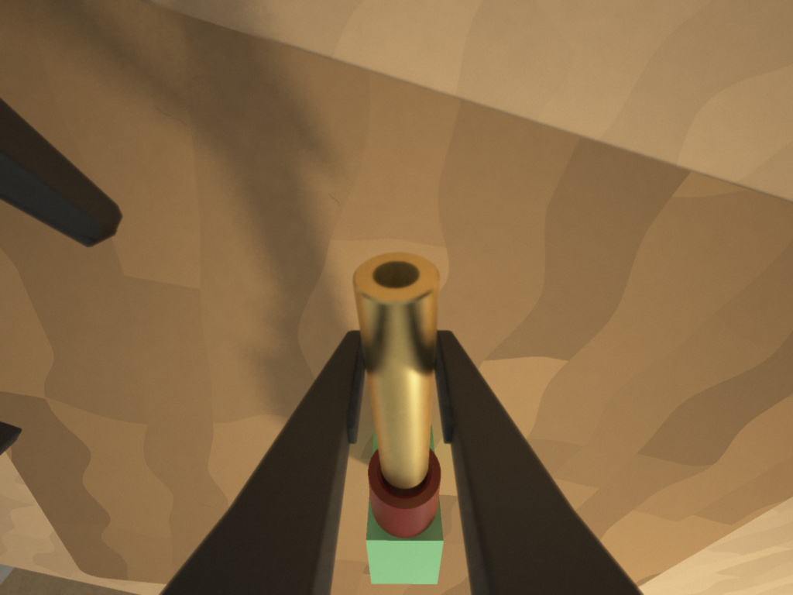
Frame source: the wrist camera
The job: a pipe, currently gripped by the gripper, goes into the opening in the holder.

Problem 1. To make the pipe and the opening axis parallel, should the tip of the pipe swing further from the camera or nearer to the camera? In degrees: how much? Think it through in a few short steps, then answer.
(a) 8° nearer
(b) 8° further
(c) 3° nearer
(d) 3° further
Tip at (404, 462)
50 mm back along its center line: (400, 375)
If it were straight, that would be at (405, 355)
The difference has a component of 18.9 px nearer to the camera
At about 2.66 px/mm, that's 18.9 / 2.66 = 7.1 mm
Its back end leans asin(7.1 / 50) = 8° that way, so its tip points further from the camera
Answer: a
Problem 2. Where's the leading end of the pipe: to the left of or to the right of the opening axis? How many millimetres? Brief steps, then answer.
Tip at (404, 462), opening at (404, 469)
Gap along the axis ≈ 4.4 mm
Pushed straight in, it lands at (404, 469)
Its miss has a component of 0.0 px to the left
Scale that way ≈ 2.77 px/mm
Offset = 0.0 / 2.77 = 0.0 mm
Answer: 0.0 mm
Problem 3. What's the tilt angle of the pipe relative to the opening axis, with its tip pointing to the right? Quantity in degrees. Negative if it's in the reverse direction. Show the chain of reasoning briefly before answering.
Tip at (404, 462)
50 mm back along its center line: (400, 375)
If it were straight, that would be at (405, 355)
The difference has a component of 4.4 px to the left
At about 3.79 px/mm, that's 4.4 / 3.79 = 1.2 mm
Its back end leans asin(1.2 / 50) = 1° that way, so its tip points to the right
Answer: +1
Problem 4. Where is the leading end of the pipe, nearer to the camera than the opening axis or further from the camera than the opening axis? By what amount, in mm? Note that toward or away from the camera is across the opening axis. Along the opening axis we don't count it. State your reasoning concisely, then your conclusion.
Tip at (404, 462), opening at (404, 469)
Gap along the axis ≈ 4.4 mm
Pushed straight in, it lands at (404, 469)
Its miss has a component of 0.1 px nearer to the camera
Scale that way ≈ 2.71 px/mm
Offset = 0.1 / 2.71 = 0.0 mm
Answer: 0.0 mm
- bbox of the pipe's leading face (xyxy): [380, 439, 428, 488]
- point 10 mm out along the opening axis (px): (404, 453)
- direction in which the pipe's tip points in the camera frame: [0.04, 0.77, 0.64]
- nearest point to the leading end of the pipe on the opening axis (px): (404, 462)
